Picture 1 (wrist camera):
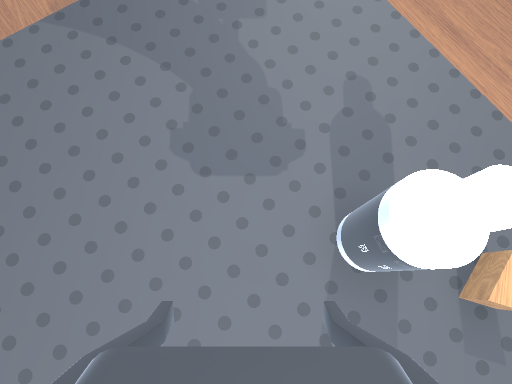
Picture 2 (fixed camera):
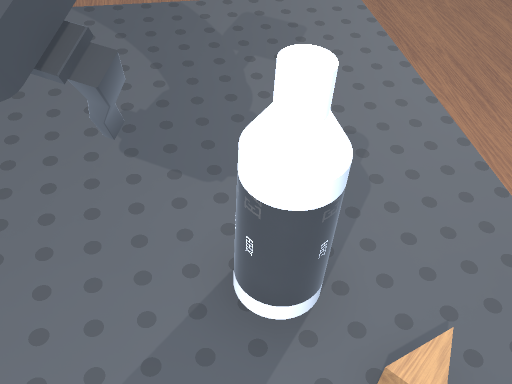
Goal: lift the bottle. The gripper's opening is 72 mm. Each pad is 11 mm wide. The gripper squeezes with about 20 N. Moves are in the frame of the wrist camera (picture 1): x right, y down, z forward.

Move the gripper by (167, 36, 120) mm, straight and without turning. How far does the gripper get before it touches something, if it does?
About 185 mm

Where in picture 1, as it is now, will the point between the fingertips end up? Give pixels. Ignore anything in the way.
(445, 300)

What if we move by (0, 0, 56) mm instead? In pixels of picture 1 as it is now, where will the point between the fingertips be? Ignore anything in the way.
(250, 278)

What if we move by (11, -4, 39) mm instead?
(268, 280)
